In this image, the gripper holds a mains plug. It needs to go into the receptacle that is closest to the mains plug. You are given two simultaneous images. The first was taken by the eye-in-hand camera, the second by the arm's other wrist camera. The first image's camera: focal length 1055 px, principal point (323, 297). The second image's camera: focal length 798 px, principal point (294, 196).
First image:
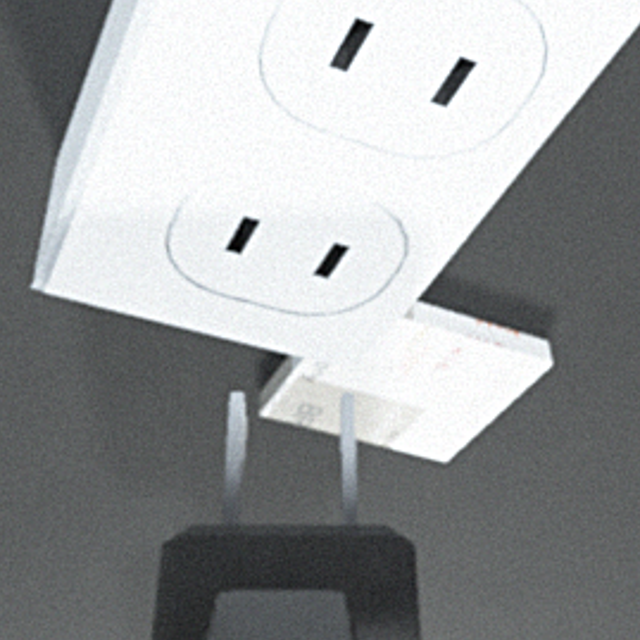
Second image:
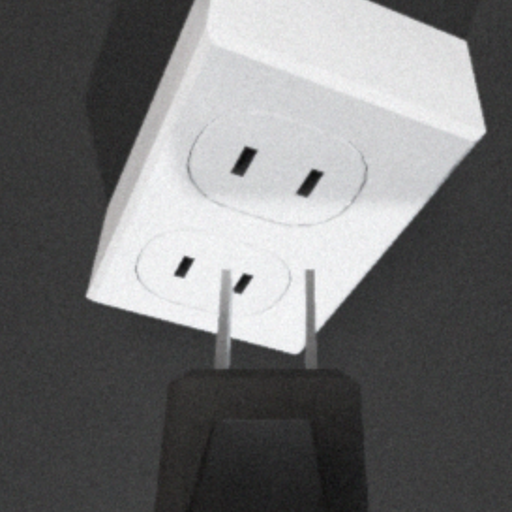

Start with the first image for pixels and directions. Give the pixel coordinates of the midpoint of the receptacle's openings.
(287, 248)
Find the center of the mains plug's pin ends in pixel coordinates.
(292, 406)
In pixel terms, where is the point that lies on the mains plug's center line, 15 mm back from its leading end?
(290, 520)
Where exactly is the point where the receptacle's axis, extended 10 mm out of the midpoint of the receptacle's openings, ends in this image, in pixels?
(287, 307)
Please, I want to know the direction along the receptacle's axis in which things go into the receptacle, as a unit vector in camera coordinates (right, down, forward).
[-0.02, -0.77, 0.64]
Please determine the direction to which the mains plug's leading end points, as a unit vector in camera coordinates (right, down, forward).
[0.00, -0.75, 0.66]
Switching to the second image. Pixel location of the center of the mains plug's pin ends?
(268, 279)
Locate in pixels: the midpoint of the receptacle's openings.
(277, 172)
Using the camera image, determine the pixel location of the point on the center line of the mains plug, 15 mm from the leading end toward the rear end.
(266, 365)
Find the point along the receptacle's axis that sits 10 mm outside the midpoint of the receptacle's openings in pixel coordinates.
(275, 214)
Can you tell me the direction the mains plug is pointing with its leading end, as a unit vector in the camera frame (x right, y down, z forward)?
[0.00, -0.75, 0.66]
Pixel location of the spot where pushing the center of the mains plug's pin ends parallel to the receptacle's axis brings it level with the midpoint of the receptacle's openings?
(274, 169)
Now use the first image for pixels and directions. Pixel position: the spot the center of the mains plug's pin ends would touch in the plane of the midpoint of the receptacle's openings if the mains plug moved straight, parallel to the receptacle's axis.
(291, 253)
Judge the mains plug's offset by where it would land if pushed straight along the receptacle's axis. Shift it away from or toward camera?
Toward
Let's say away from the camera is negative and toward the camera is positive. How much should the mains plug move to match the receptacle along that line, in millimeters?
+0.9 mm
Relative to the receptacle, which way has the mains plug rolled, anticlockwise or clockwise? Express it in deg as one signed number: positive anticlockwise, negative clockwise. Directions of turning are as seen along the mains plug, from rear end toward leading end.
24
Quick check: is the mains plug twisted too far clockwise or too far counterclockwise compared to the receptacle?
counterclockwise
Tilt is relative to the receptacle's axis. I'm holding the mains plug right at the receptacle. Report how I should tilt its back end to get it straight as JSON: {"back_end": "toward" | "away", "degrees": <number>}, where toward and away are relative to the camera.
{"back_end": "away", "degrees": 2}
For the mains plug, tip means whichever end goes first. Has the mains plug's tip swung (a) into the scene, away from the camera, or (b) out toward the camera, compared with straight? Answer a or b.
a
